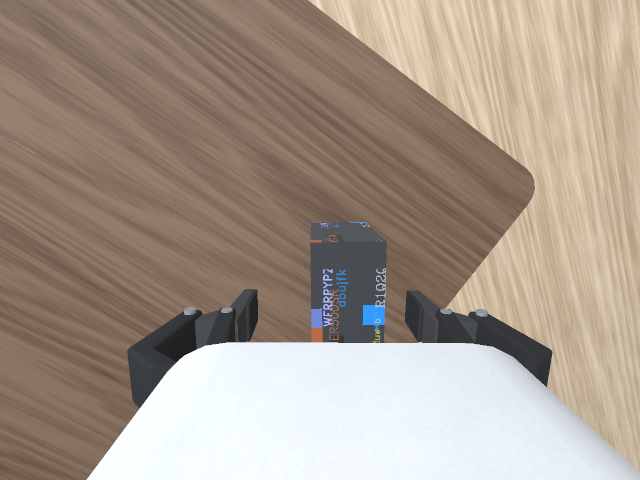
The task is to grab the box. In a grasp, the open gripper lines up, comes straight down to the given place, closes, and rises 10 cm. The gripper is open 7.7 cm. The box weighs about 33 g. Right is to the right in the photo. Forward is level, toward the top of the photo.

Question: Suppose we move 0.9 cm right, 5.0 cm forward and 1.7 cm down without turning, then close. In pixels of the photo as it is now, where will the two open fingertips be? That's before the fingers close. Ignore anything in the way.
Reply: (275, 205) and (416, 206)

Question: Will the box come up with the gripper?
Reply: No.
